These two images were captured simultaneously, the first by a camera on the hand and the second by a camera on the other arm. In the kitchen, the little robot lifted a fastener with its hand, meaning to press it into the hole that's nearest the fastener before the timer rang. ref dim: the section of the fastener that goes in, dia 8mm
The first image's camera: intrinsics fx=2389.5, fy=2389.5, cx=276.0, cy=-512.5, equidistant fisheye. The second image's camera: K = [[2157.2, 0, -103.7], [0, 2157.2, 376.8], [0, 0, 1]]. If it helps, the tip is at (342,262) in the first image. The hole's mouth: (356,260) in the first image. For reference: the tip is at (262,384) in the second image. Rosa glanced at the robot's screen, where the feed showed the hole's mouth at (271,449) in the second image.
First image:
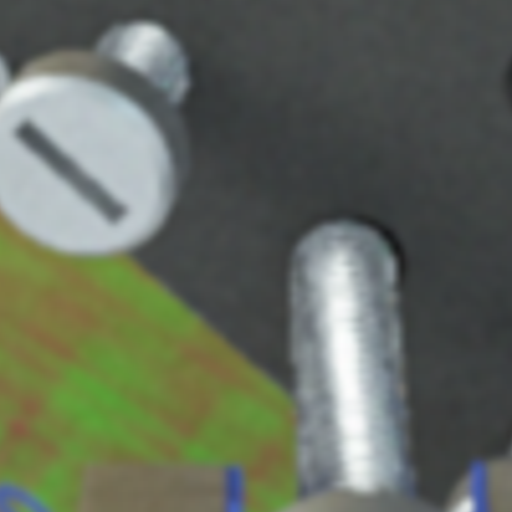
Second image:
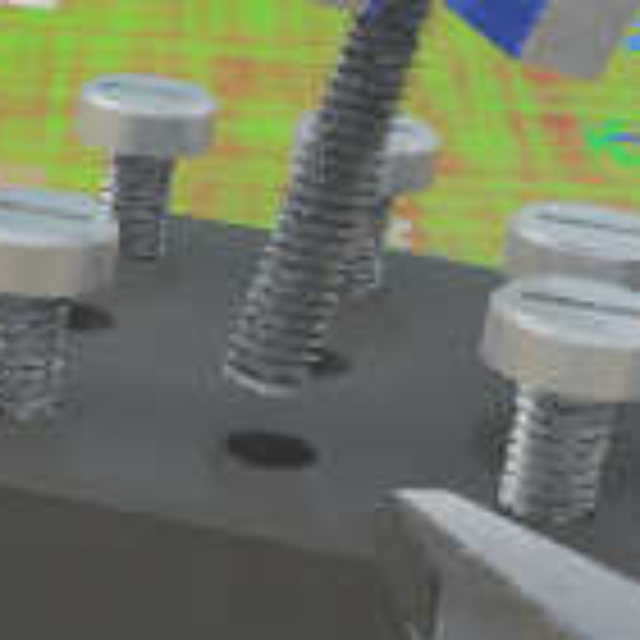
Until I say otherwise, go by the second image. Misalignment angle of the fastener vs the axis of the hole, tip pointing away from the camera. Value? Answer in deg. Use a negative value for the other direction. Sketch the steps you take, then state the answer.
If it were straight, the fastener would be seen about 68° from end-on
It's seen about 78° from end-on
Its rear end leans 78 - 68 = 10° further from the camera, so its tip points nearer to the camera
Answer: -10
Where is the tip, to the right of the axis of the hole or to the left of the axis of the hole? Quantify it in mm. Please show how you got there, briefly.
Tip at (262,384), hole at (271,449)
Gap along the axis ≈ 5.2 mm
Pushed straight in, it lands at (254,437)
Its miss has a component of 18.5 px to the left
Scale that way ≈ 11.36 px/mm
Offset = 18.5 / 11.36 = 1.6 mm
Answer: 1.6 mm left
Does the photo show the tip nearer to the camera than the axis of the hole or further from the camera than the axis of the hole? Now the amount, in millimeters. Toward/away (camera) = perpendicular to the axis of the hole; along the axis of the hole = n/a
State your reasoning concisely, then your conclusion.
The second image: tip at (262,384), hole at (271,449)
The first image: tip at (342,262), hole at (356,260)
Let g be the gap along the axis, d the offset away from the second image's camera, and s the offset to the right in the second image
s ≈ -1.6 mm
In the second image it looks 5.6 mm out along the axis: 0.92 g + 0.39 d = 5.6
In the first image it looks 0.6 mm out along the axis: 0.54 g - 0.81 d + 0.23 s = 0.6
Solving: g = 5.1 mm, d = 2.2 mm
Answer: 2.2 mm further
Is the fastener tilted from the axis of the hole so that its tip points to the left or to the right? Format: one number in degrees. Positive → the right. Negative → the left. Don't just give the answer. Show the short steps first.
Tip at (262,384)
30 mm back along its center line: (375,59)
If it were straight, that would be at (312,54)
The difference has a component of 64.3 px to the right
At about 12.03 px/mm, that's 64.3 / 12.03 = 5.3 mm
Its rear end leans asin(5.3 / 30) = 10° that way, so its tip points to the left
Answer: -10
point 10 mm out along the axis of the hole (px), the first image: (329,323)
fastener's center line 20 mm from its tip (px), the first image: (349,396)
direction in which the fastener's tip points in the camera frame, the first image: [0.00, -0.18, 0.98]
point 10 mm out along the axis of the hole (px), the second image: (287,345)
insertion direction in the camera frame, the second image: [-0.07, 0.92, 0.38]
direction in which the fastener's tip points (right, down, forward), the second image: [-0.28, 0.93, 0.25]
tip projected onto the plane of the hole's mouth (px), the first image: (356,231)
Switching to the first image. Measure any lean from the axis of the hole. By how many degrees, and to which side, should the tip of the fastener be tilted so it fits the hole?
13° to the right
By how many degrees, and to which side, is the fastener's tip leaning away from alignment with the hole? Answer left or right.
13 degrees, left
